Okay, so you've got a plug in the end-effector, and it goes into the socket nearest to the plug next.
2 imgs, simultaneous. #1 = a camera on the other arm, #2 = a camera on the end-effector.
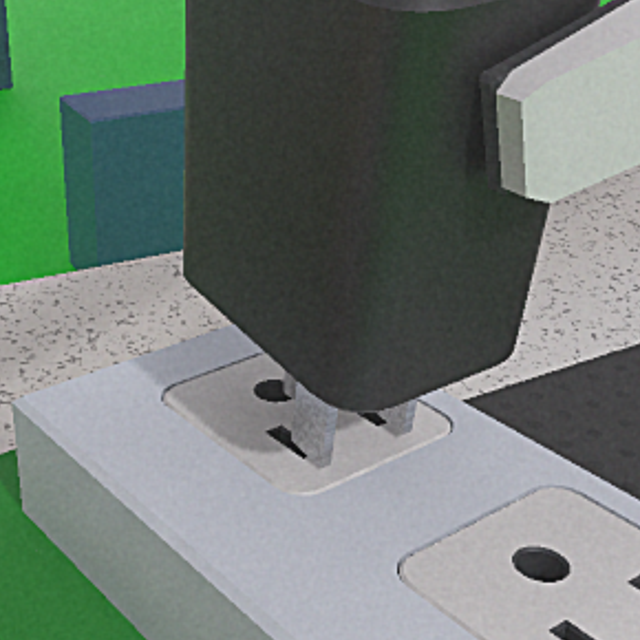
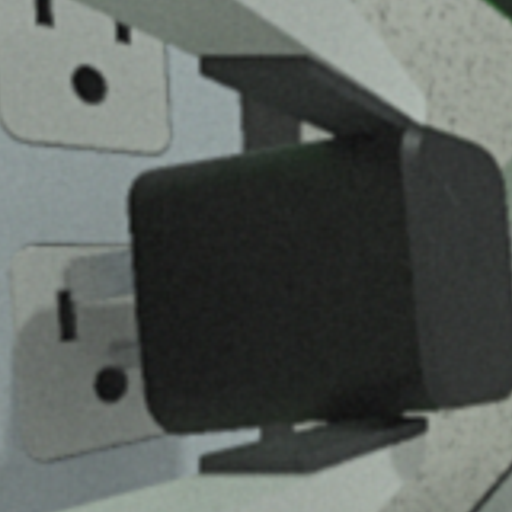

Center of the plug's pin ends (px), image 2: [113, 315]

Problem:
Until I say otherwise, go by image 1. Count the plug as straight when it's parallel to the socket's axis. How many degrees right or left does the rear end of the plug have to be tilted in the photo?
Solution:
2° left.
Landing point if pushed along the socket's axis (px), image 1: [326, 424]
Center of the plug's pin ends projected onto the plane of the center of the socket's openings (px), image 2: [107, 315]
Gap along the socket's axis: 1.3 mm
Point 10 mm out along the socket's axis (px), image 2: [160, 346]
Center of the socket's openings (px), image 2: [108, 346]
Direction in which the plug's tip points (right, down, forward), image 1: [0.01, 0.77, 0.63]

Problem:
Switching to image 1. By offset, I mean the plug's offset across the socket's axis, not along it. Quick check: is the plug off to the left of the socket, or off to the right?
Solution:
It's off to the right.

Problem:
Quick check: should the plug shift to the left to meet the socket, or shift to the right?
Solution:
It should shift to the left.

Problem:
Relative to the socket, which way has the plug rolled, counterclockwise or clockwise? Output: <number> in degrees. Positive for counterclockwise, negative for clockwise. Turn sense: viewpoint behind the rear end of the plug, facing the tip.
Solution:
-5
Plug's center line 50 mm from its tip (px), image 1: [373, 31]

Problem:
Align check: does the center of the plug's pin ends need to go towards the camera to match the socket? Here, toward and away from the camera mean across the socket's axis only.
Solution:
No

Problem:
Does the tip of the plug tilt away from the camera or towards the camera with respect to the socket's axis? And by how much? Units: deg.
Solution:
Away, 7 degrees

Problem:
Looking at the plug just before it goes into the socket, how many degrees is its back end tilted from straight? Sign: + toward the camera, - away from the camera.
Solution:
+7°
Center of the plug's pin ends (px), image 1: [327, 415]
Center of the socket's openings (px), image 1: [303, 409]
